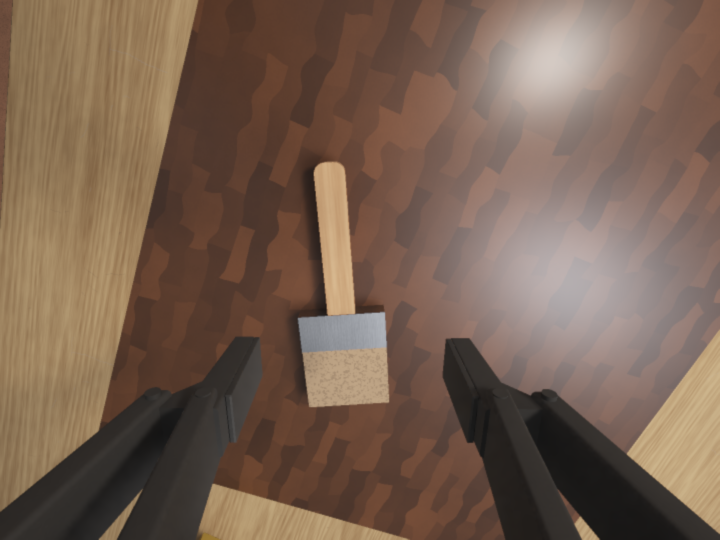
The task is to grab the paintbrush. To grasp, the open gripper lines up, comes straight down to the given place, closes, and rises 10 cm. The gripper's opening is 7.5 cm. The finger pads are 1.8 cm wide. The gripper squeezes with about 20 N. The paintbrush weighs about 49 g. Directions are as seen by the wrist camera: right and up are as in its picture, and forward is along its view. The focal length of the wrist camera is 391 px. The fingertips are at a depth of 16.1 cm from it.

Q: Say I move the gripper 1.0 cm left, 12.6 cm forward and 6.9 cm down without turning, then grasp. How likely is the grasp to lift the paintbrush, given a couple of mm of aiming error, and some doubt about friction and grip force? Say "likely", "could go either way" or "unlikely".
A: unlikely

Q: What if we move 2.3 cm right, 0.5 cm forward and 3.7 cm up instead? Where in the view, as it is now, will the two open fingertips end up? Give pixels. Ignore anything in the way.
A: (317, 265) and (494, 267)

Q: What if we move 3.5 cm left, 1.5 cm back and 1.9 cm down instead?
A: (157, 416) and (359, 416)

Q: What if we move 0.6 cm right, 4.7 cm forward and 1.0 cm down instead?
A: (294, 356) and (435, 357)

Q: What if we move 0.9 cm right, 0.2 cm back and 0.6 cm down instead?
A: (282, 371) and (466, 372)
